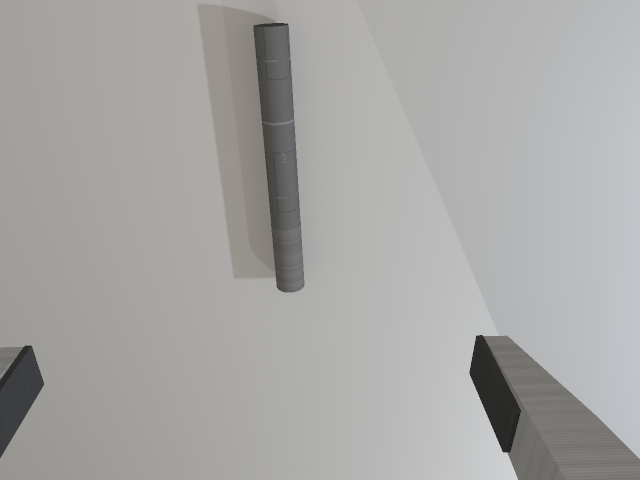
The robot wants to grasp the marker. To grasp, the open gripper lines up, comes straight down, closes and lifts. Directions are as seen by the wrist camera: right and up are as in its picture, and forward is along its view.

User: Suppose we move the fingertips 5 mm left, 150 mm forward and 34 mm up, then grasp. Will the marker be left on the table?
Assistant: Yes

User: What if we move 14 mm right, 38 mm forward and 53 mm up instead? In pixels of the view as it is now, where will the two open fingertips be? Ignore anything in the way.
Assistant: (149, 164) and (479, 161)

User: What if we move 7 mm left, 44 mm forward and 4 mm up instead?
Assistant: (90, 317) and (410, 311)
